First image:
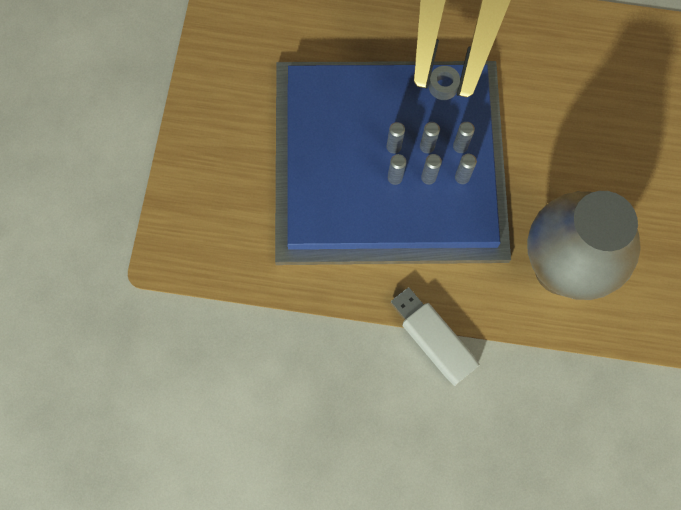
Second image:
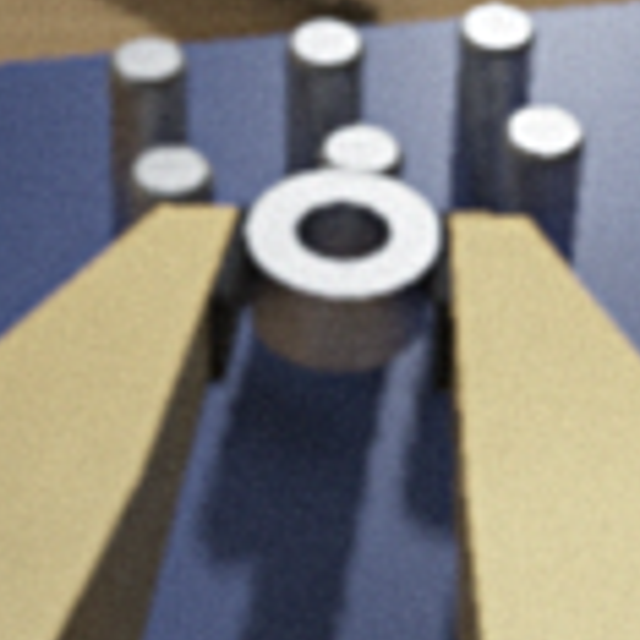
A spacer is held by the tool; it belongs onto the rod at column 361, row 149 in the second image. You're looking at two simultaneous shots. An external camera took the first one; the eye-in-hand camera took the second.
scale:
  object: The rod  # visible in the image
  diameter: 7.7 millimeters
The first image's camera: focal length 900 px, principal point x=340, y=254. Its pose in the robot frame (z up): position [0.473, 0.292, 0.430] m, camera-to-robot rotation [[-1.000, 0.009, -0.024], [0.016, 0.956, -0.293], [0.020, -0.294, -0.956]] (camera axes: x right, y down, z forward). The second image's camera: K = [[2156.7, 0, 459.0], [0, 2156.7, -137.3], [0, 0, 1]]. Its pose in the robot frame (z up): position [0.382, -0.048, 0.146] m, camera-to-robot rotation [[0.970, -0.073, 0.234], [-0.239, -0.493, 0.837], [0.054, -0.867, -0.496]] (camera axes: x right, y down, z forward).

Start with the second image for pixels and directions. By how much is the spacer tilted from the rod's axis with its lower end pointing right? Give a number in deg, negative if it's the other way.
-1

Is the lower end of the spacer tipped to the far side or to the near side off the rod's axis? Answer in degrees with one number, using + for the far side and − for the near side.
0

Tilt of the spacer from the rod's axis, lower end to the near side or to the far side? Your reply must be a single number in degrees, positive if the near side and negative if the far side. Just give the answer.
0

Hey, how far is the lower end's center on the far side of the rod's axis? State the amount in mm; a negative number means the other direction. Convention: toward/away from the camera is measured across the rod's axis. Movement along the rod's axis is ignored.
-22.7

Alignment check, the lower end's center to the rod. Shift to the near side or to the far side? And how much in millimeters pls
Far side, 22.7 mm
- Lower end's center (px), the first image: x=443, y=86
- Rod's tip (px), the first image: x=432, y=128
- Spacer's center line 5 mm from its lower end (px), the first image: x=444, y=82
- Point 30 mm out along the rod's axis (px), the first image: x=439, y=100
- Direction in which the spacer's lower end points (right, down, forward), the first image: [0.00, 0.29, 0.96]
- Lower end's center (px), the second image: x=339, y=309
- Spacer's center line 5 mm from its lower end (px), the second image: x=341, y=261
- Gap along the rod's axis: 1.2 mm
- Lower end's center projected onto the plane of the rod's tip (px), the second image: x=338, y=320
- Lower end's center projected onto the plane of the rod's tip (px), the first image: x=443, y=88

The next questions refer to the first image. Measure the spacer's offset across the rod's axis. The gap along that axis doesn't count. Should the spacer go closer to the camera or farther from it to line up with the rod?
Closer

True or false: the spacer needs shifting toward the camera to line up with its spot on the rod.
True
